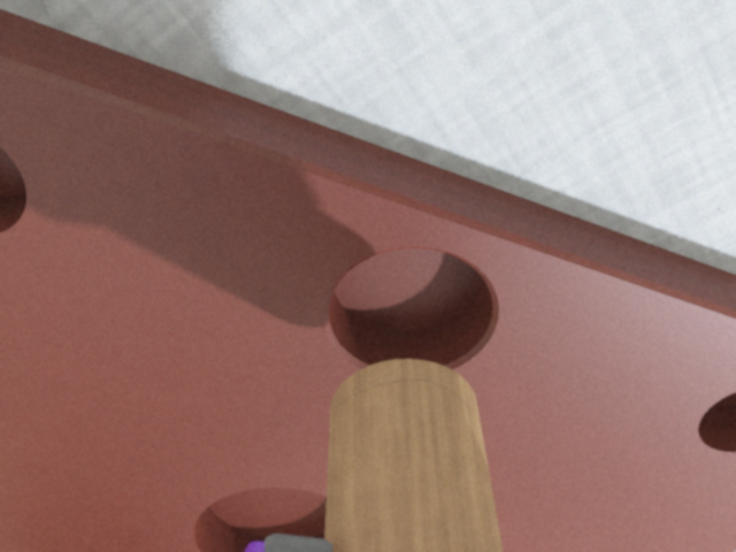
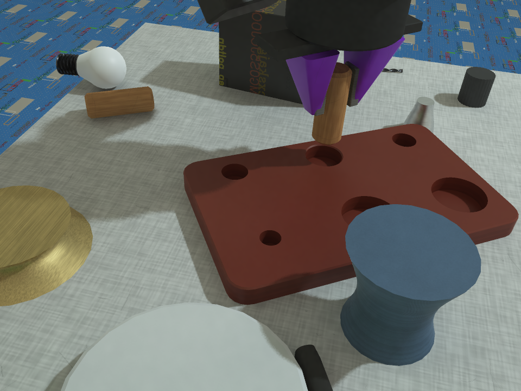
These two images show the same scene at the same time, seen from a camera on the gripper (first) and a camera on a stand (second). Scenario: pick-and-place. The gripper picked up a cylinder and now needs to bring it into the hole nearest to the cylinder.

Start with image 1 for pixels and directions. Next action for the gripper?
Shift the cylinder 2.0 mm right. Then push it straight in.
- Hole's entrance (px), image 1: (410,318)
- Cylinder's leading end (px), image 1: (402,399)
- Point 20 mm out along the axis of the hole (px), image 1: (420,427)
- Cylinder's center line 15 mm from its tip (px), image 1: (409,500)
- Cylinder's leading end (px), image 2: (326,138)
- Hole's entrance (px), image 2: (323,154)
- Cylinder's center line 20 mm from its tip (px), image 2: (330,111)
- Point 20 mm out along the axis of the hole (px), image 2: (327,129)
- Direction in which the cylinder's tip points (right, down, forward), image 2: [-0.04, 0.77, 0.64]
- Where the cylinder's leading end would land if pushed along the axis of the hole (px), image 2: (323,156)
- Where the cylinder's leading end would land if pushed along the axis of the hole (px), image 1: (397,324)
